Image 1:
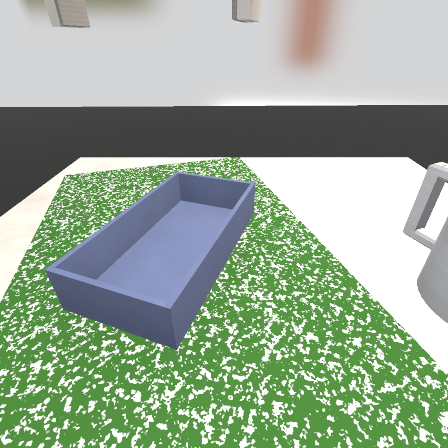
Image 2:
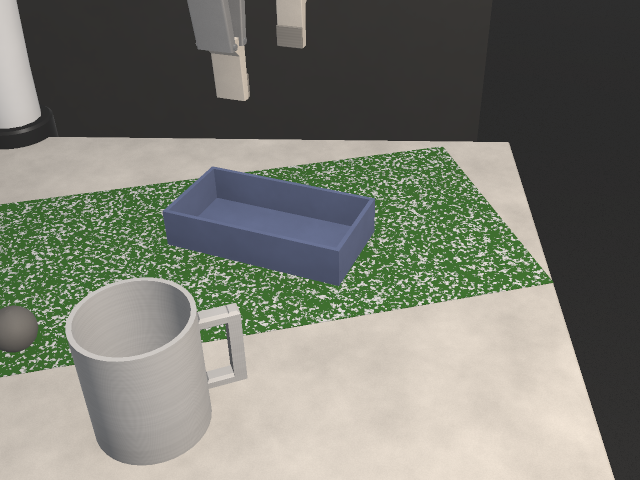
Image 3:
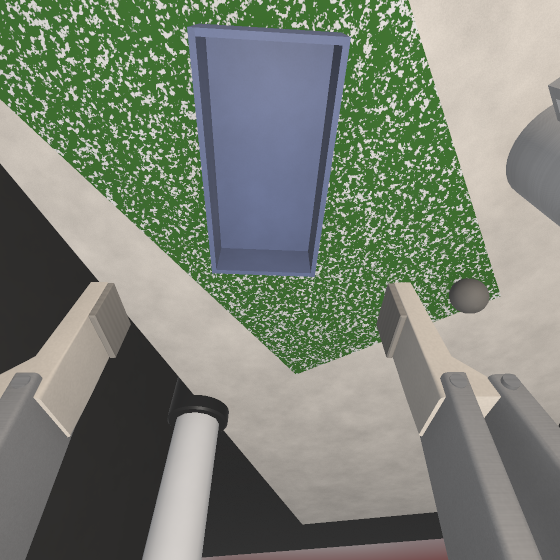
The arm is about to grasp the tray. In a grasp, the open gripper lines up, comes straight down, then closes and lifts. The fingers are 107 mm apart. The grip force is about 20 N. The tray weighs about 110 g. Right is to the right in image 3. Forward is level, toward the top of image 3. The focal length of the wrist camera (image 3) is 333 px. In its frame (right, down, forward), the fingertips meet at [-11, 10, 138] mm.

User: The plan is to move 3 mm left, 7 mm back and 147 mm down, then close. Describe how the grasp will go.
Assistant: It's held firmly, and lifts cleanly.
